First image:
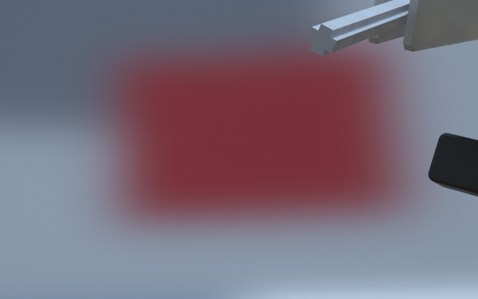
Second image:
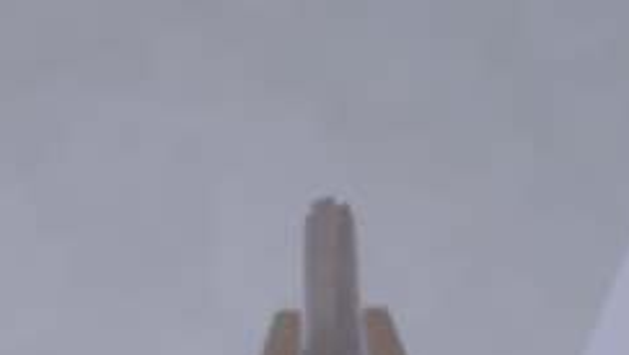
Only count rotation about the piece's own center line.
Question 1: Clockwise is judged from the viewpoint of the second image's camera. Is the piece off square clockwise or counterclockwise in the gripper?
Counterclockwise
